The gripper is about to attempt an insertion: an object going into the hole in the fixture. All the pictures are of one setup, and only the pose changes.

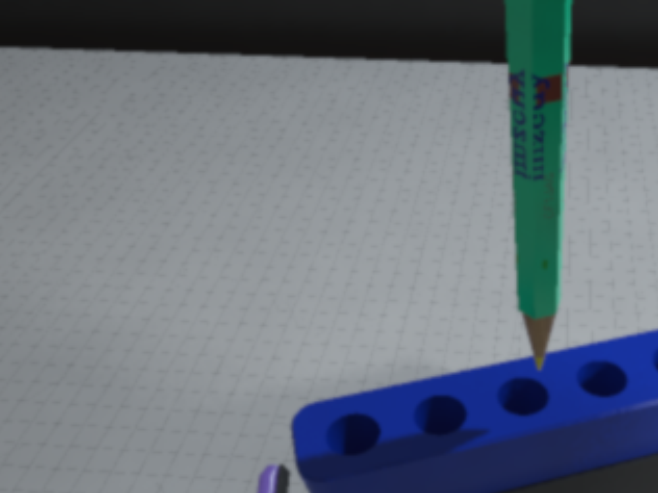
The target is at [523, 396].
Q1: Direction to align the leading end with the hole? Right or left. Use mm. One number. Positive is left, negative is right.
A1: 3.4

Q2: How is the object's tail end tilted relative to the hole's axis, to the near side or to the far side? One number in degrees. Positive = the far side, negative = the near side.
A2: 1.4
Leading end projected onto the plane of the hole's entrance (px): [535, 417]

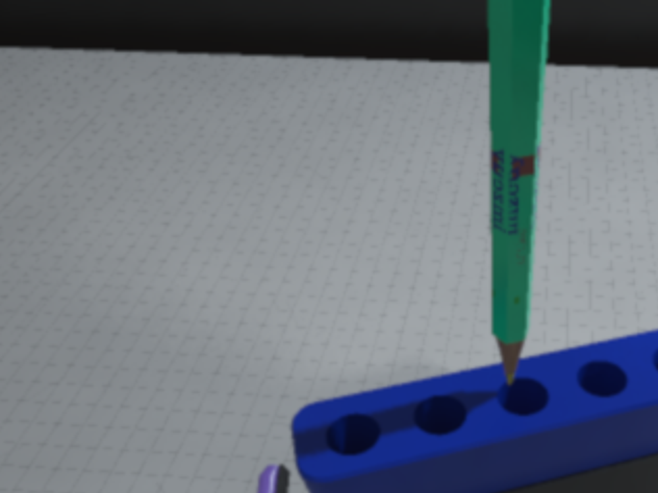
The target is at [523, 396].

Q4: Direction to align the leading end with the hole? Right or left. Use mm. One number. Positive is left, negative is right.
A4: -3.6

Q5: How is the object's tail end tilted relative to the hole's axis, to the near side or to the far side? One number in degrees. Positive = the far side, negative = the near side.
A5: 0.0
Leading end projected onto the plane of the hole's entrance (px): [509, 390]

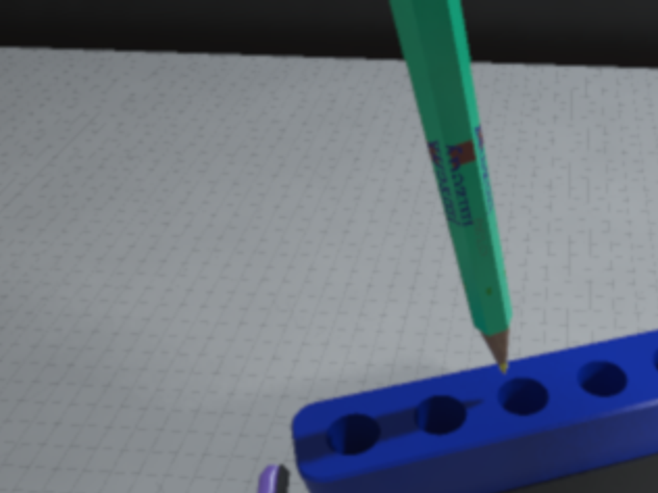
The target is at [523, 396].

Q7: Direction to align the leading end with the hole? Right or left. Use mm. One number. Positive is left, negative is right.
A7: -5.0

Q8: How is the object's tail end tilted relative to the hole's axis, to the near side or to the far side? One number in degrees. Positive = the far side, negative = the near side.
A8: -4.4
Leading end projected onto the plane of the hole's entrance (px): [503, 395]

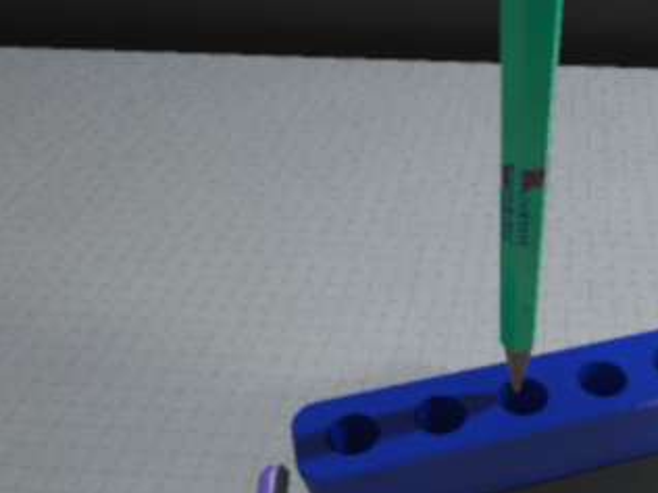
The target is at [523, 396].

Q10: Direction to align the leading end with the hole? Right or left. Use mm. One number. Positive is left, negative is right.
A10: -1.8

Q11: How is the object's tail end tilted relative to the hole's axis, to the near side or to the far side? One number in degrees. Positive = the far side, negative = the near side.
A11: 0.2
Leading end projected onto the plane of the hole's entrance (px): [516, 392]

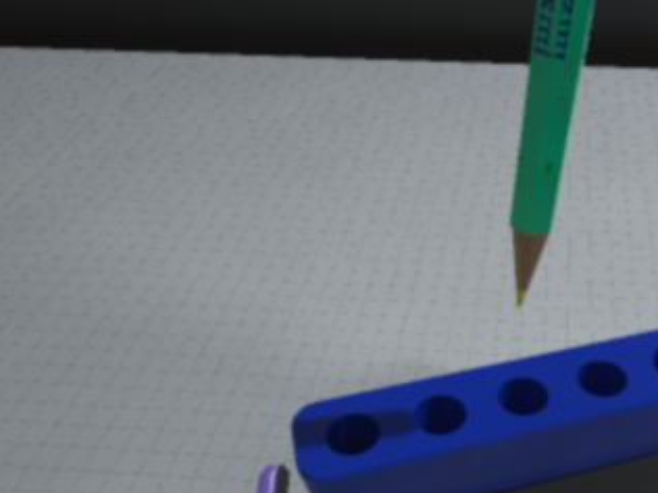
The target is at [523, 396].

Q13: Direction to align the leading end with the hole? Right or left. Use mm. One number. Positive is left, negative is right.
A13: -2.0

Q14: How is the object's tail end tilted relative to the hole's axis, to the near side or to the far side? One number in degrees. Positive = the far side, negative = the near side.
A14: 9.6
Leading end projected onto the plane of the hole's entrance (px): [515, 398]

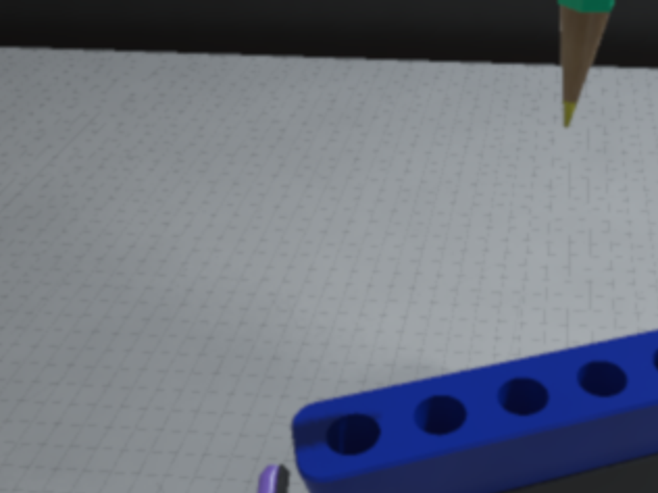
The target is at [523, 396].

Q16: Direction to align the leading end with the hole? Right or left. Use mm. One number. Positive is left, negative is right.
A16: 4.8

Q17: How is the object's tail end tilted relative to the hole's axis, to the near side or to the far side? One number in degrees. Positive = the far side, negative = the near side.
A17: 2.1
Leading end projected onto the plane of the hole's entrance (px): [542, 374]

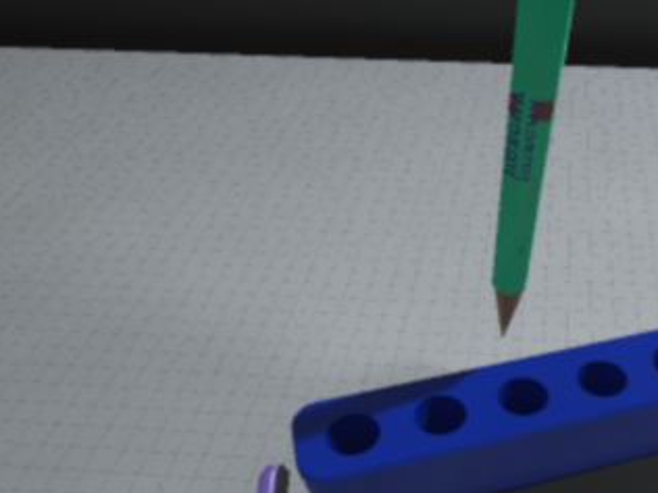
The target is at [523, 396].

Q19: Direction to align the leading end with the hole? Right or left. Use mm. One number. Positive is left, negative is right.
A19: -5.8

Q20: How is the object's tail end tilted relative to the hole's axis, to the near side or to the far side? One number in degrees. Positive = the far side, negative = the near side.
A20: -3.1
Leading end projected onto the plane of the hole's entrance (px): [502, 359]
